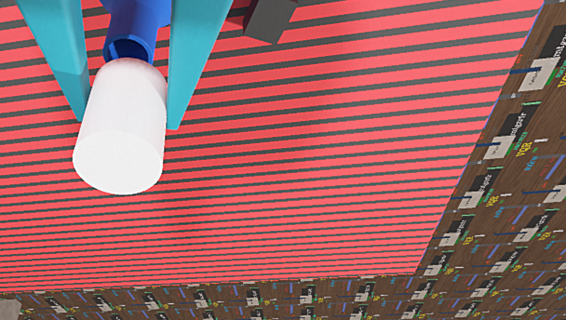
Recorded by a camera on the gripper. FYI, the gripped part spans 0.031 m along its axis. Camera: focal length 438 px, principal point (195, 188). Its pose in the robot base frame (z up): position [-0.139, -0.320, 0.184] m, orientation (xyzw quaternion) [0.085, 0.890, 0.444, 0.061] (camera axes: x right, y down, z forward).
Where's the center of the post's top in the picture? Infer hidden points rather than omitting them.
(127, 56)

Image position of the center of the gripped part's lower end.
(131, 90)

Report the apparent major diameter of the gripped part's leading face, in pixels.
75

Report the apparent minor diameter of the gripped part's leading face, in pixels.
61

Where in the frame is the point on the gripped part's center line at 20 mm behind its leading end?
(123, 134)

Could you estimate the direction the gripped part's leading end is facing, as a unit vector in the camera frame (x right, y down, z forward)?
[0.01, -0.73, 0.68]

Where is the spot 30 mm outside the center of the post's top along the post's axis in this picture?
(113, 127)

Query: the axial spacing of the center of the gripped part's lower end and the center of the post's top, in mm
10.9

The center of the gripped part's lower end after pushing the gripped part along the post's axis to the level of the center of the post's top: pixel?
(135, 66)

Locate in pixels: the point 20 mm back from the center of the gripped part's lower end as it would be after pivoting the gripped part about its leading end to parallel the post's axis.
(122, 140)

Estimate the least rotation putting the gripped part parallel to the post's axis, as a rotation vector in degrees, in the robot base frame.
[-5, 3, 0]

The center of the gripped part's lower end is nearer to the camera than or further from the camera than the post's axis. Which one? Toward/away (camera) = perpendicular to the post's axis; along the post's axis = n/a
further

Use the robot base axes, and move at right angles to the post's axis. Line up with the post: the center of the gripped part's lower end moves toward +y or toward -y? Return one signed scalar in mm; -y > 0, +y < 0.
4.1

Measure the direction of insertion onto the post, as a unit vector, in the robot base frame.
[0.00, 0.00, -1.00]

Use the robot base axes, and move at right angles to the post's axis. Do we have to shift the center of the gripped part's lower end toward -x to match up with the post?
no

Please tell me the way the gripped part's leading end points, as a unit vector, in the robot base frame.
[0.05, 0.09, -0.99]

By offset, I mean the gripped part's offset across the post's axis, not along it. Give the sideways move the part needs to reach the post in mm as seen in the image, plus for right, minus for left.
-2.9 mm

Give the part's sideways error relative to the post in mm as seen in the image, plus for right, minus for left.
+2.9 mm

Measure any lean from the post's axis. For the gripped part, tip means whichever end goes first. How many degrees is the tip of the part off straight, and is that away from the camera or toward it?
6°, away from the camera

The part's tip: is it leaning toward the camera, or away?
away

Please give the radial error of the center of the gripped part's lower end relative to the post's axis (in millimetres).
4.2
